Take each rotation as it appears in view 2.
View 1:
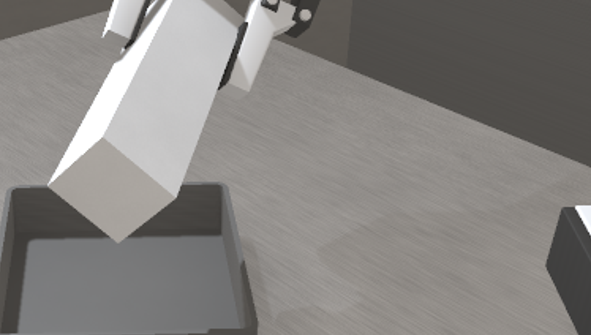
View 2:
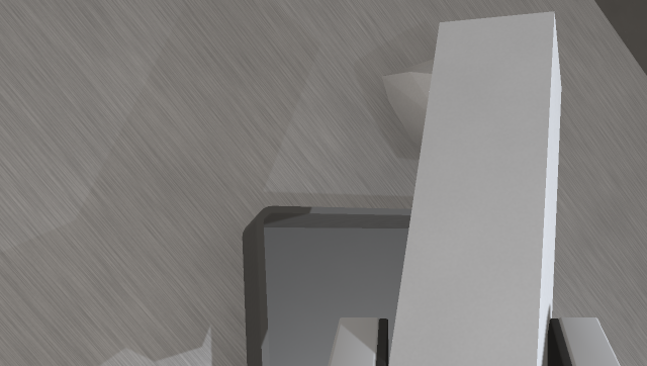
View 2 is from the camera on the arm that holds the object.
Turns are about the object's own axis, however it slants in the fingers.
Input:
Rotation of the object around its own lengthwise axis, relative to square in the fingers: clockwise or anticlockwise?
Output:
Anticlockwise

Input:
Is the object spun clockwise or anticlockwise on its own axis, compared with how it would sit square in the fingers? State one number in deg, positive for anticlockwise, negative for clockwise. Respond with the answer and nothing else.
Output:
15.1
